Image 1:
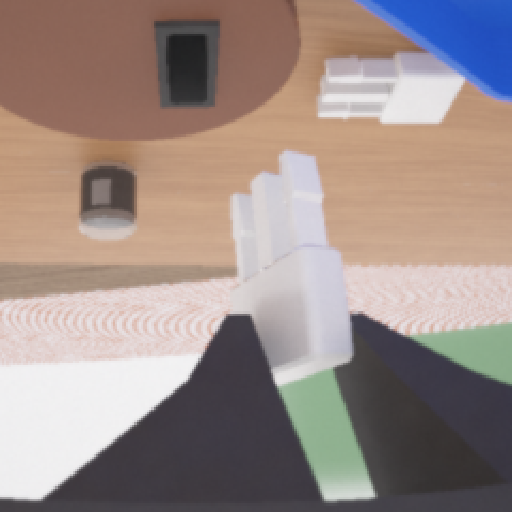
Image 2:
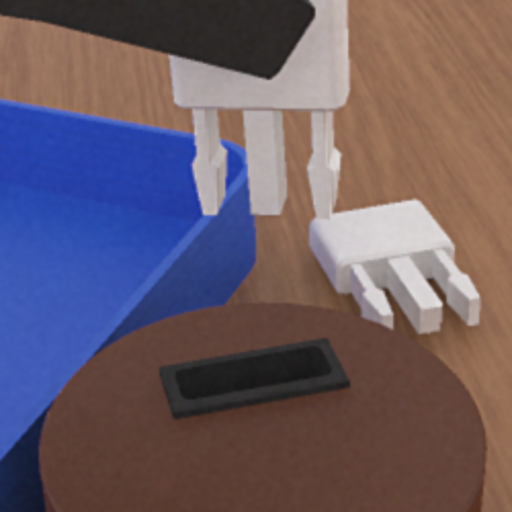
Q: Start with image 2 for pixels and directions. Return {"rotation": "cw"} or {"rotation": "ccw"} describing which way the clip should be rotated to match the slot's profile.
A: {"rotation": "ccw"}

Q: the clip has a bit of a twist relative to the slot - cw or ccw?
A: cw

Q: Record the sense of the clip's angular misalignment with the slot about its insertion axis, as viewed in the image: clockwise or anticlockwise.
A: clockwise

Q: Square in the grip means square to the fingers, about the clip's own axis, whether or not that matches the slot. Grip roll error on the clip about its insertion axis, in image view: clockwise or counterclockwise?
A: clockwise

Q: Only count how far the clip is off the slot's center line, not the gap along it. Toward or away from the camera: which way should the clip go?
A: Toward the camera

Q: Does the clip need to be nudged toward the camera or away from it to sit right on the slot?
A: Toward it

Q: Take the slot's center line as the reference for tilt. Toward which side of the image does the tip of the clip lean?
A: Right

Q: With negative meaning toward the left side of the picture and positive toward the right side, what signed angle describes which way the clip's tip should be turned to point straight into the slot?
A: -2°

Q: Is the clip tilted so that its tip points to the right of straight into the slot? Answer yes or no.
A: yes

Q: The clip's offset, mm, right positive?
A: 4 mm

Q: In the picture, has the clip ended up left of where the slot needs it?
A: No
